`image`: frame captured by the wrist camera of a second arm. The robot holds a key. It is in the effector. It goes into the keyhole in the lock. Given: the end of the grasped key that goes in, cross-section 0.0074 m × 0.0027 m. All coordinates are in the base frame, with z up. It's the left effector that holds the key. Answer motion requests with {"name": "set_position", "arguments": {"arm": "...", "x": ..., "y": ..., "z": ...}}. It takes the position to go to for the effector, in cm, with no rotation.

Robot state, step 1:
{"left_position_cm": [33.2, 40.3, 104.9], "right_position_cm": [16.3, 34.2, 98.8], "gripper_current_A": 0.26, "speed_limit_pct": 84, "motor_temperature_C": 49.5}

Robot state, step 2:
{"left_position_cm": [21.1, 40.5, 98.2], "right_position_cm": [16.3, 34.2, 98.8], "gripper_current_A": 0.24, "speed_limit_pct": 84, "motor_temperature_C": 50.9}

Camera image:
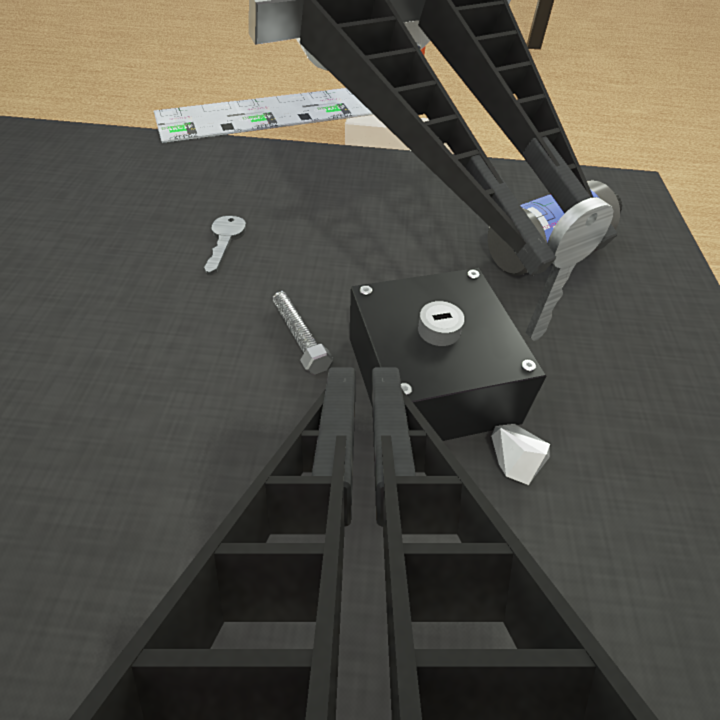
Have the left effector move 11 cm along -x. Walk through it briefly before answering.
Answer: Now at [21.1, 40.5, 98.2]
Move by [-11.0, 0.0, 0.0]
x: 21.1 - 11.0 = 10.1
y: 40.5 + 0.0 = 40.5
z: 98.2 + 0.0 = 98.2
Final answer: {"name": "set_position", "arguments": {"arm": "left", "x": 10.1, "y": 40.5, "z": 98.2}}
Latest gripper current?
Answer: 0.24 A
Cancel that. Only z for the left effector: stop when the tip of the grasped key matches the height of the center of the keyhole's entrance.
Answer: {"name": "set_position", "arguments": {"arm": "left", "x": 21.1, "y": 40.5, "z": 96.0}}
